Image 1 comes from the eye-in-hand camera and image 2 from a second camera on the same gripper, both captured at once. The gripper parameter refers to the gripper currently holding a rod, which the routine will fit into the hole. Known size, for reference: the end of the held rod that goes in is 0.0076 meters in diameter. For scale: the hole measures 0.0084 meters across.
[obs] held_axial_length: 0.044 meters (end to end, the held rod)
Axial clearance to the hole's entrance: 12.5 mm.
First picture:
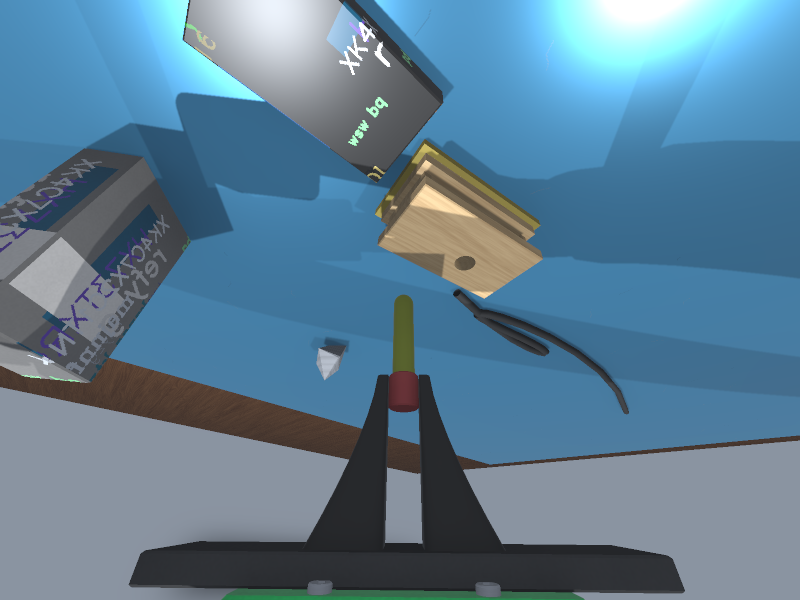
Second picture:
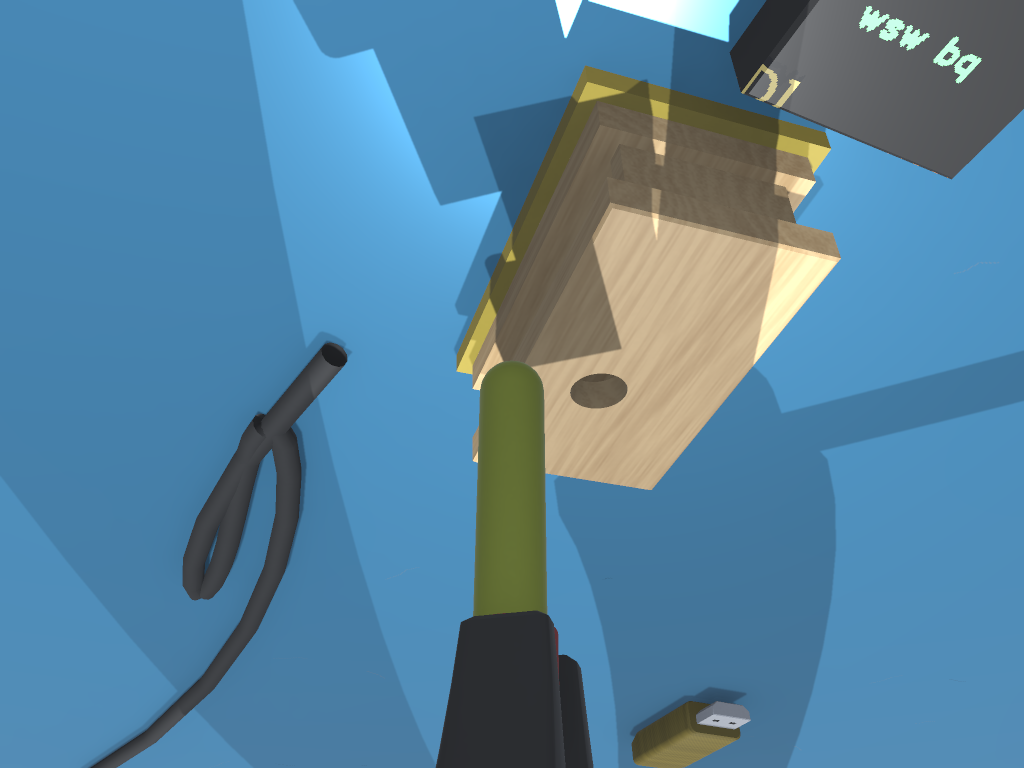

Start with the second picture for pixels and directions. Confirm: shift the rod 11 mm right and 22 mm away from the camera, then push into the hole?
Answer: Not yet. Swing the rod's back end 2.2° right and 3.3° towards the camera, pivoting on its tip. Then make that move, and push it straight in.
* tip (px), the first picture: (403, 296)
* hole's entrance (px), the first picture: (464, 263)
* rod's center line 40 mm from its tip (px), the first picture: (403, 397)
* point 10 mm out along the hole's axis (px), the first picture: (466, 282)
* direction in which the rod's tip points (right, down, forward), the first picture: [0.01, -0.82, 0.57]
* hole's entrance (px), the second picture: (598, 391)
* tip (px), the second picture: (512, 366)
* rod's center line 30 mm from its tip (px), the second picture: (510, 603)
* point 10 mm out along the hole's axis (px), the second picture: (604, 448)
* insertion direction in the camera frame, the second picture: [-0.03, -0.79, 0.62]
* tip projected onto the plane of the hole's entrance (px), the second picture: (509, 291)
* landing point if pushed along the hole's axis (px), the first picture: (405, 273)
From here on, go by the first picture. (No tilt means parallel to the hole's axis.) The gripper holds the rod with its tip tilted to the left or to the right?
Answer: The tip is tilted to the left.
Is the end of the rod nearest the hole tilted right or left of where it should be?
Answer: left
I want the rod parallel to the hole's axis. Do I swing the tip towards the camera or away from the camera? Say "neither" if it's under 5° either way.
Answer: neither
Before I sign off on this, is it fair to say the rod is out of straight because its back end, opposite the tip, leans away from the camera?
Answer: Yes
